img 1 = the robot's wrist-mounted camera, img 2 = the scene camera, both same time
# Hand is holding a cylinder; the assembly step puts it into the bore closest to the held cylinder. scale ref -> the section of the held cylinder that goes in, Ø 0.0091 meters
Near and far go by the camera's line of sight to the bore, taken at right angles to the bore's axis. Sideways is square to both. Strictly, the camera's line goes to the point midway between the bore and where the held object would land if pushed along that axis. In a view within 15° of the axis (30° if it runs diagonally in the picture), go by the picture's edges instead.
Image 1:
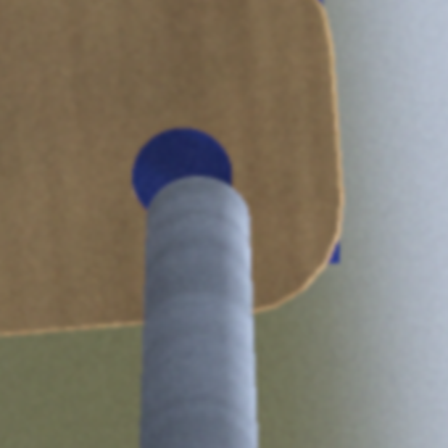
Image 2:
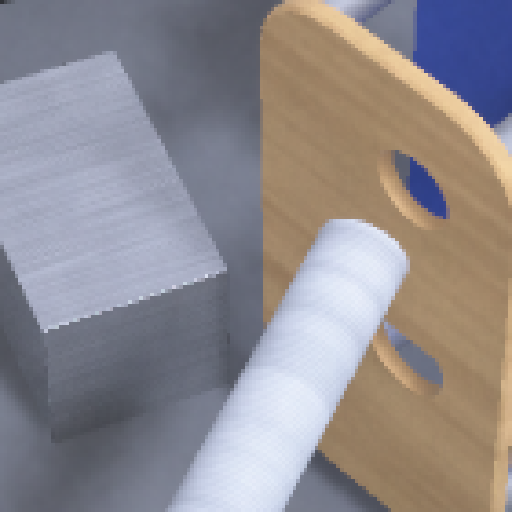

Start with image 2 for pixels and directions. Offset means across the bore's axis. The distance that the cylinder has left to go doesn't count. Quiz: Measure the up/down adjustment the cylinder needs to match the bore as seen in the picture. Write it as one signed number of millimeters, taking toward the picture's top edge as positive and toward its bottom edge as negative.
+2 mm

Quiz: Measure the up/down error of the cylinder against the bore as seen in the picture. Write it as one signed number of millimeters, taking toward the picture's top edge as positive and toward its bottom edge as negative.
-2 mm

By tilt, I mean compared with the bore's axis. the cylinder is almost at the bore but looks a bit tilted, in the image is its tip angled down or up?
its tip is angled up.

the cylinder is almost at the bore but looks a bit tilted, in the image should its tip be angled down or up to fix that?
its tip should be angled down.

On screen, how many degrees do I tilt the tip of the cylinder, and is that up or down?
20°, down

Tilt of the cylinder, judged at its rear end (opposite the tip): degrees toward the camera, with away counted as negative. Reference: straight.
8°

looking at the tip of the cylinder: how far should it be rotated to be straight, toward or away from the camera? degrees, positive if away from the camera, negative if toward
-8°

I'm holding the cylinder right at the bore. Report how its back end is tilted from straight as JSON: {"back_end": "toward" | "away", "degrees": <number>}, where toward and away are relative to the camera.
{"back_end": "toward", "degrees": 8}

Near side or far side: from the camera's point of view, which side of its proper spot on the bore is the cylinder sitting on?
Near side

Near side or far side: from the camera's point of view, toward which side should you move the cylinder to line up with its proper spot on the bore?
Far side
